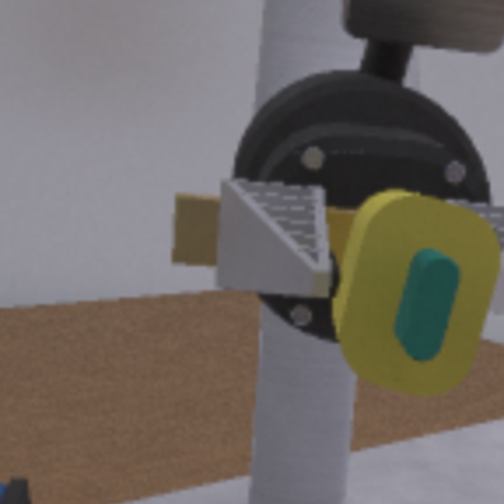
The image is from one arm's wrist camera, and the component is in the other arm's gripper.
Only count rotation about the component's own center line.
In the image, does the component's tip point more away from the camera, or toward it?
Toward
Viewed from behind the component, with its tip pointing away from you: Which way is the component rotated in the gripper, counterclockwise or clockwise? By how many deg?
Counterclockwise, 10 deg
